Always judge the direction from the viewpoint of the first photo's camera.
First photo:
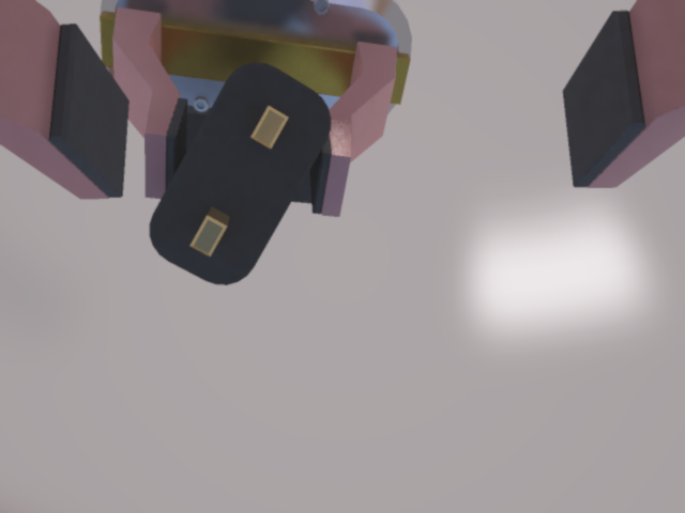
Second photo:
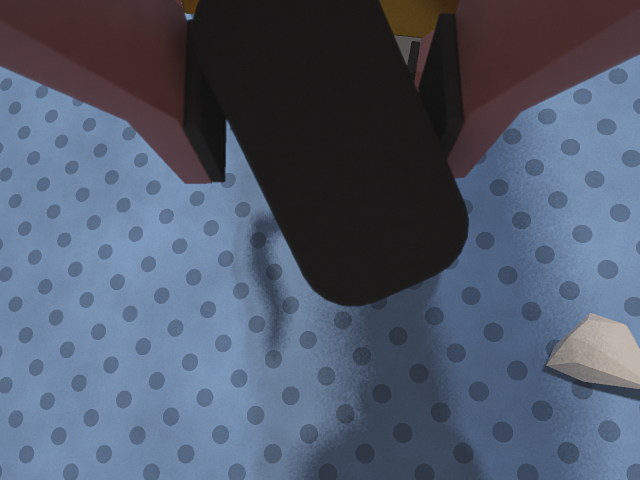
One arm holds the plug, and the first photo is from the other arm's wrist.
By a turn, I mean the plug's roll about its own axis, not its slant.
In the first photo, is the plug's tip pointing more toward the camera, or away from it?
Toward
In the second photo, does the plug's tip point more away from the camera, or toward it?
Away
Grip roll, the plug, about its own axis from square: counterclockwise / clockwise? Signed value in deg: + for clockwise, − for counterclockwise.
+24
